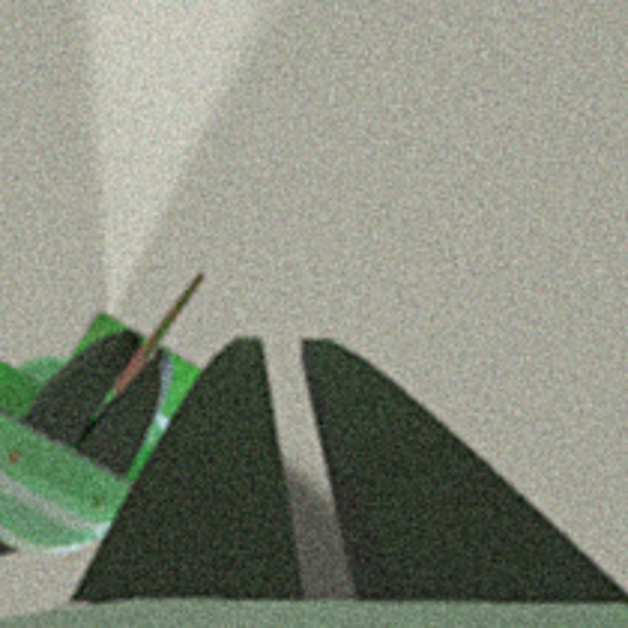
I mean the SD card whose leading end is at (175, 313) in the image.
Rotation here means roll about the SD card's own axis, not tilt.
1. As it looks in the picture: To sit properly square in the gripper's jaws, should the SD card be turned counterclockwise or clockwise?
counterclockwise
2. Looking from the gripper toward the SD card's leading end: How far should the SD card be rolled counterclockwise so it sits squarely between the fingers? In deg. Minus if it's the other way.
-6
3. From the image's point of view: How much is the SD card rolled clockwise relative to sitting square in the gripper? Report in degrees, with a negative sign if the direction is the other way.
6
